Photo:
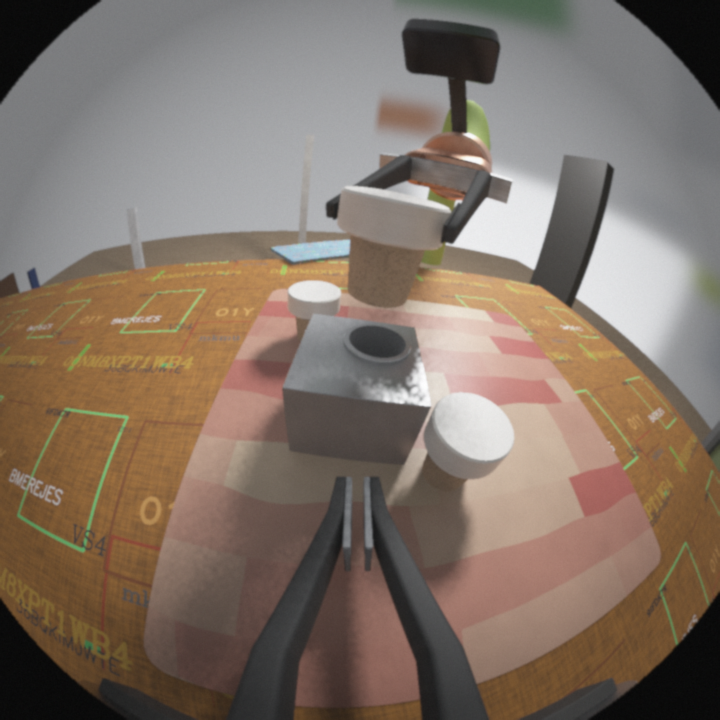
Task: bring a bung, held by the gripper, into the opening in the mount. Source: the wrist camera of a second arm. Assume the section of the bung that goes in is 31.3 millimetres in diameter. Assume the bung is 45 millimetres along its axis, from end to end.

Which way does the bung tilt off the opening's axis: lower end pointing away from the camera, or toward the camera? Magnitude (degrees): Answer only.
away, 2°
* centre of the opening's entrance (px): (377, 340)
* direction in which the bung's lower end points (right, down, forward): [-0.15, 0.78, 0.61]
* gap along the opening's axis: 32 mm
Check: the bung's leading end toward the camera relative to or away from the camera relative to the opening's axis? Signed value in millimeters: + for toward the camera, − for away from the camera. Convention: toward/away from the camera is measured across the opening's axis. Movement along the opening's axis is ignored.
10
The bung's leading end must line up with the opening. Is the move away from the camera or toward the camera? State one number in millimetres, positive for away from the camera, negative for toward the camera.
10
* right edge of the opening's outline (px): (406, 345)
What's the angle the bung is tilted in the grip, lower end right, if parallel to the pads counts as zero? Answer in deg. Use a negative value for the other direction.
-3
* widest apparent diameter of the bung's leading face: 60 px
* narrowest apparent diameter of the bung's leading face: 25 px
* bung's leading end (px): (377, 292)
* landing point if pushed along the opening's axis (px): (367, 349)
